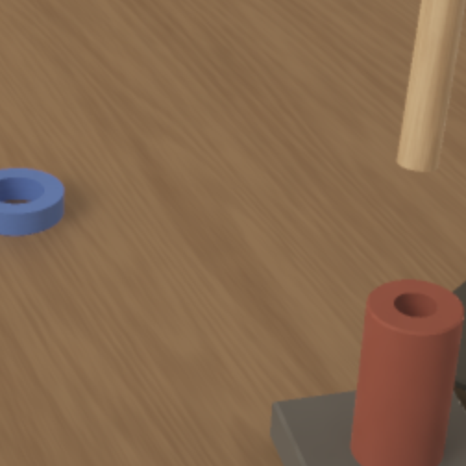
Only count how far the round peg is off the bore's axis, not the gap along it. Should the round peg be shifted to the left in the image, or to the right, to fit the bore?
It should be shifted to the right.

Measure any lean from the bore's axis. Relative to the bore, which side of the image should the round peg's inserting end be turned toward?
Right

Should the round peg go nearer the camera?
Yes

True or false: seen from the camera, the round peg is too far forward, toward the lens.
False

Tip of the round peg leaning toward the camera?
Yes
